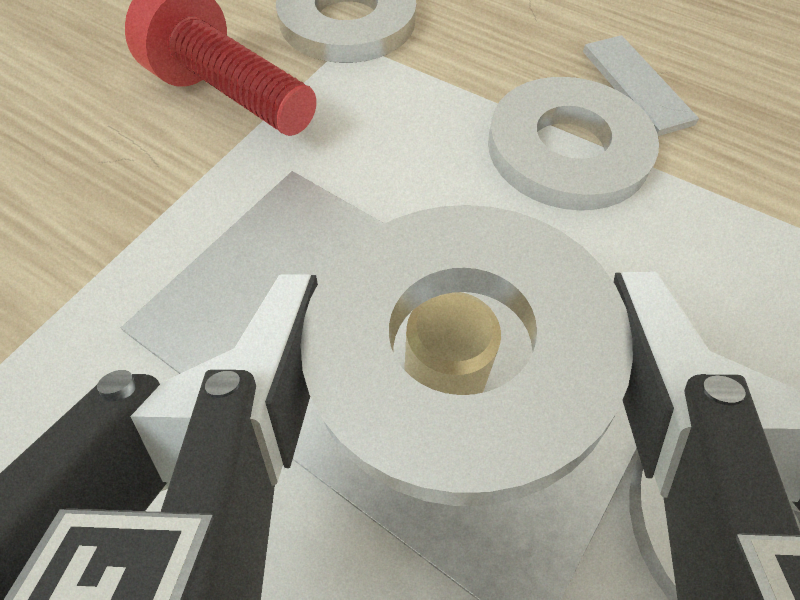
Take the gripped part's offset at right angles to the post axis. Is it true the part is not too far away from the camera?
Yes
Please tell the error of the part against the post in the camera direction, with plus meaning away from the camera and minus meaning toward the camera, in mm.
-13.0 mm
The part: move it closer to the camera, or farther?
Farther
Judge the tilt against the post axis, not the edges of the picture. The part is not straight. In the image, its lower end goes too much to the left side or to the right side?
right
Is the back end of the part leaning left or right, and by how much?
Left, 6°
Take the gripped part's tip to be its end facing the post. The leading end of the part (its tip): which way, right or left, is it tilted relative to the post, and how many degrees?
Right, 6°
